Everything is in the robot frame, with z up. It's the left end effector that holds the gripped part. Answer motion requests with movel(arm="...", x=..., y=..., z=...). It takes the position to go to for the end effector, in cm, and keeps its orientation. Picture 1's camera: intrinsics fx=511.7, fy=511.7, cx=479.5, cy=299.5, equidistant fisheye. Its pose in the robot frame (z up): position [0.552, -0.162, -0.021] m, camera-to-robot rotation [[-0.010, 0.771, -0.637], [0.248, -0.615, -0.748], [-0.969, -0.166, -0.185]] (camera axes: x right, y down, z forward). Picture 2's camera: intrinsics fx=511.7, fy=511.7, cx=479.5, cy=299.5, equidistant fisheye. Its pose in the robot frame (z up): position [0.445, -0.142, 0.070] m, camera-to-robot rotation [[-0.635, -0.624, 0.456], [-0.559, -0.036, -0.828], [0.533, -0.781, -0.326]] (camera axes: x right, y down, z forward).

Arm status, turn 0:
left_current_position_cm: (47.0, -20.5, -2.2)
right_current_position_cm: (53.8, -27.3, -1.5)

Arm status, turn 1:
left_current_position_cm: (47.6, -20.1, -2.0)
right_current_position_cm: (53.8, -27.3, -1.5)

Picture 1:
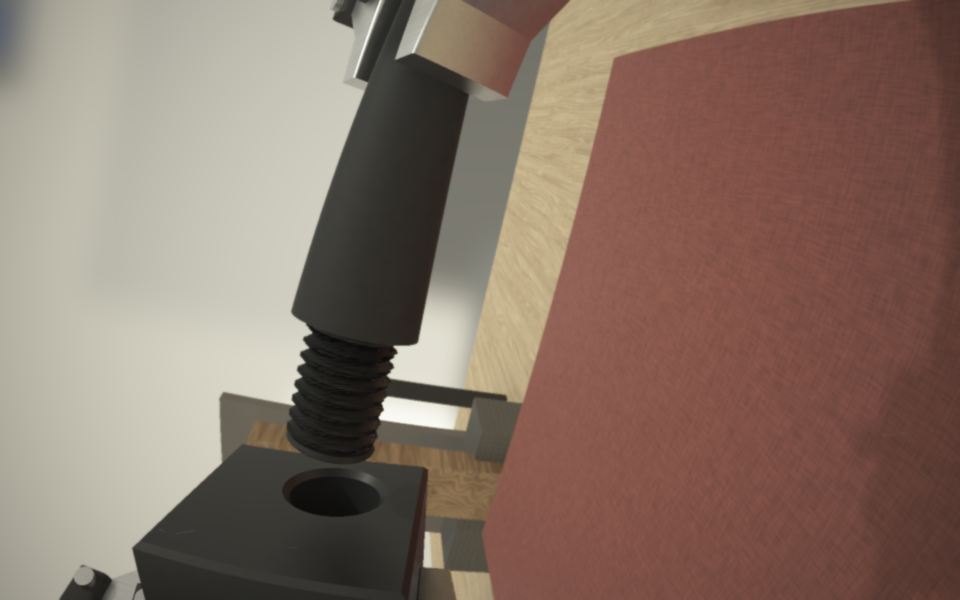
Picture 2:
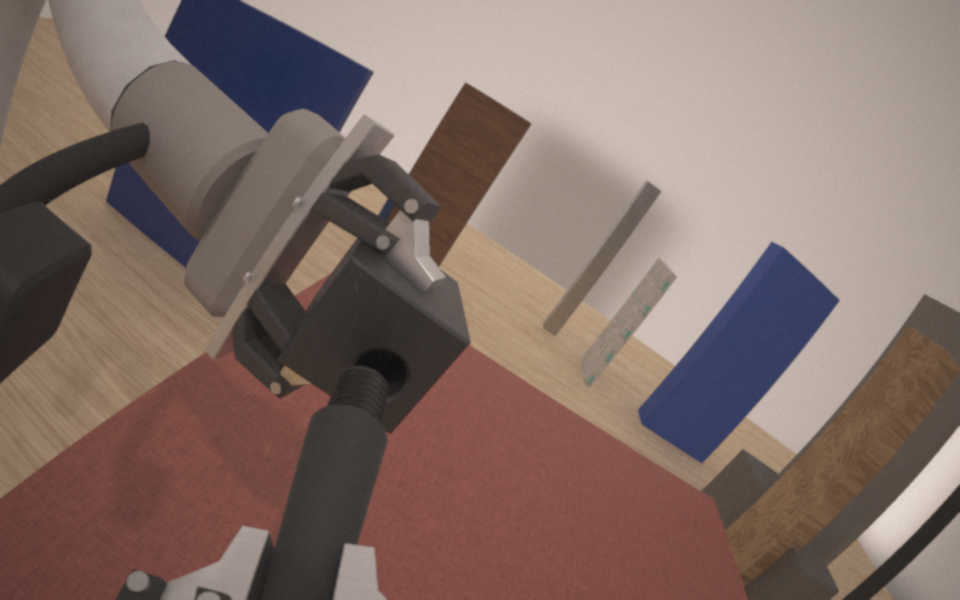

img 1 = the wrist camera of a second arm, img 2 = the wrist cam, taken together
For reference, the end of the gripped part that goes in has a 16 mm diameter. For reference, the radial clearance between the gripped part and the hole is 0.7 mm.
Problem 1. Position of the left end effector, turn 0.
(47.0, -20.5, -2.2)

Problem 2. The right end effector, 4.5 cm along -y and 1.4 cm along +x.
movel(arm="right", x=55.2, y=-31.8, z=-1.5)
